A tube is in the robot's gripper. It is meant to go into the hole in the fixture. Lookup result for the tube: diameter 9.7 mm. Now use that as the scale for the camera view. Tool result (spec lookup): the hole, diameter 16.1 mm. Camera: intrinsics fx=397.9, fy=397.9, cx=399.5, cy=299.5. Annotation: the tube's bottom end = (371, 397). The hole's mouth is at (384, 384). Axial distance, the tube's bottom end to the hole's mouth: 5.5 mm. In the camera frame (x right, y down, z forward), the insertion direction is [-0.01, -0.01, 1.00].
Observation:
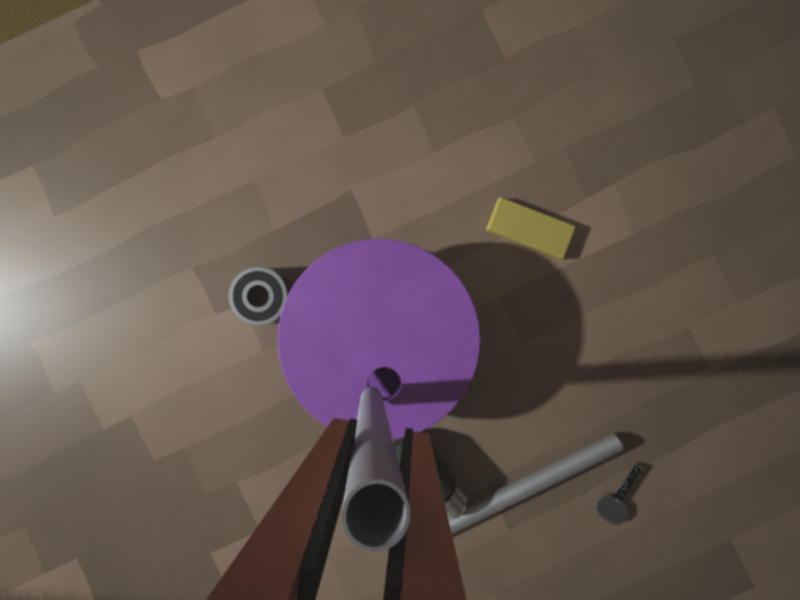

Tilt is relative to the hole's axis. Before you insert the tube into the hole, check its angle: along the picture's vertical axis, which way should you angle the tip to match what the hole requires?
Up
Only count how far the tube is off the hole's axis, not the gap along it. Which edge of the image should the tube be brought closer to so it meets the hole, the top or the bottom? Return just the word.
top
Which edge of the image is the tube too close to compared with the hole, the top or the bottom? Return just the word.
bottom
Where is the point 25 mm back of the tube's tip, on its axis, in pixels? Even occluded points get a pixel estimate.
(371, 406)
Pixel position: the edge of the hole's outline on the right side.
(401, 384)
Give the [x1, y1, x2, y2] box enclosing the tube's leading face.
[360, 386, 382, 408]
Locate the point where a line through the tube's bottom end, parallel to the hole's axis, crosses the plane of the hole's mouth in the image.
(372, 394)
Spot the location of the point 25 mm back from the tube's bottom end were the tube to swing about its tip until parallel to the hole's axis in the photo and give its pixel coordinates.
(367, 414)
